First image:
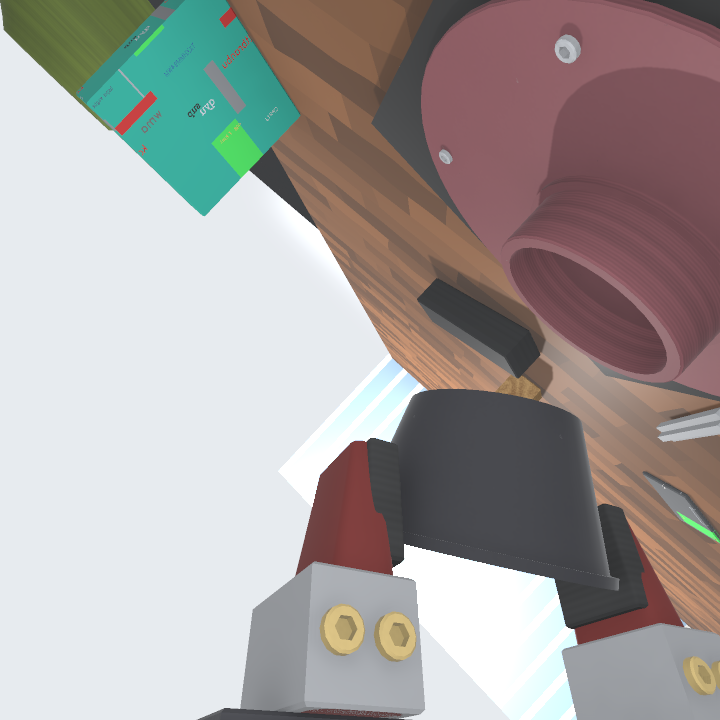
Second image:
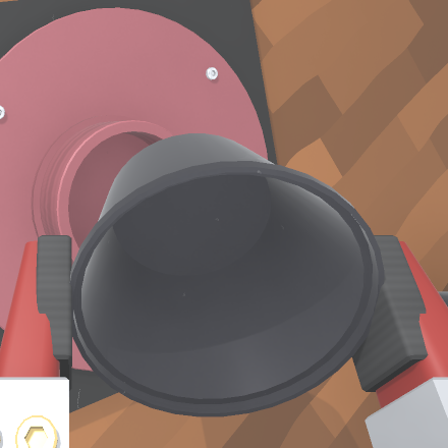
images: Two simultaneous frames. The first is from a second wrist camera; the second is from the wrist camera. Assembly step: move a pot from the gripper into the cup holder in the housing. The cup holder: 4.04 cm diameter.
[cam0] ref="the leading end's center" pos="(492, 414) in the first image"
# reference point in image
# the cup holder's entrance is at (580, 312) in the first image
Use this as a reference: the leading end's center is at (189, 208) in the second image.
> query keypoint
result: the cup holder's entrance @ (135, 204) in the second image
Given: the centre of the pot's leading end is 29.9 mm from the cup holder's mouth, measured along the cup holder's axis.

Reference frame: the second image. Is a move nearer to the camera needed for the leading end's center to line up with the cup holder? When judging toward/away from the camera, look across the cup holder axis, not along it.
No
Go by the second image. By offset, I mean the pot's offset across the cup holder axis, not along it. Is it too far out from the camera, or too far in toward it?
Too far in toward the camera, 3.3 mm.
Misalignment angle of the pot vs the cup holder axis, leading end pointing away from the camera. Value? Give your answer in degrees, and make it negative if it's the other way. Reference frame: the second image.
17
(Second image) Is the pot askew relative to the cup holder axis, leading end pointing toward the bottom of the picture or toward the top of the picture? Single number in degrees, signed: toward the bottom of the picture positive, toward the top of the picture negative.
-30
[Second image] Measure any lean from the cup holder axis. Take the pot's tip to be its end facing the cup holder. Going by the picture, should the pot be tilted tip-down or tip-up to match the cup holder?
tip-down
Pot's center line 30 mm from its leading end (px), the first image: (473, 550)
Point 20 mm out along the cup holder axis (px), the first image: (520, 377)
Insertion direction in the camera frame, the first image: [0.68, -0.73, 0.02]
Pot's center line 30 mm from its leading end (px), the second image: (222, 301)
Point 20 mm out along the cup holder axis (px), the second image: (176, 213)
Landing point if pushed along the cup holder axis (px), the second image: (126, 196)
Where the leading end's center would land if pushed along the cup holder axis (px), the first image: (580, 319)
